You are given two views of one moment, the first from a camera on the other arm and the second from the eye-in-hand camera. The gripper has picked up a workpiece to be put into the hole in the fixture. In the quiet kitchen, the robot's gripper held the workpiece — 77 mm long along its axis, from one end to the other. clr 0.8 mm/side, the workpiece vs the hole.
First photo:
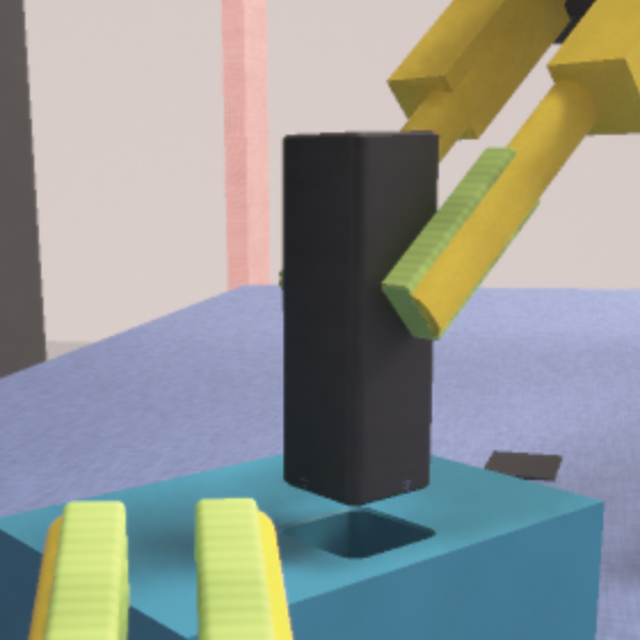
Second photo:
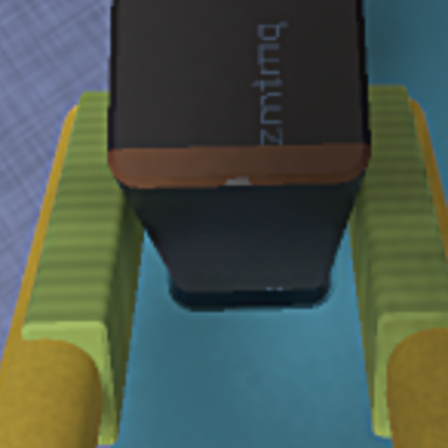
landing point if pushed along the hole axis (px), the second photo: (251, 224)
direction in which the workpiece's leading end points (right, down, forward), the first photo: [0.02, 0.97, 0.25]
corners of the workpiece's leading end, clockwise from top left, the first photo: (283, 483), (358, 465), (430, 486), (353, 507)
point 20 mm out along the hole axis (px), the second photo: (249, 200)
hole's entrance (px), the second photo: (251, 224)
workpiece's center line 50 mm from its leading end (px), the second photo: (244, 129)
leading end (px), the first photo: (356, 485)
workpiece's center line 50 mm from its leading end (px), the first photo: (358, 263)
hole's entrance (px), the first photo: (356, 530)
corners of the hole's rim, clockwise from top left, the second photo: (173, 149), (326, 146), (332, 303), (172, 307)
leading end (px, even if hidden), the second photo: (250, 211)
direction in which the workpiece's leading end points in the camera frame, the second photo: [-0.02, 0.36, 0.93]
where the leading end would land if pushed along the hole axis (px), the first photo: (355, 530)
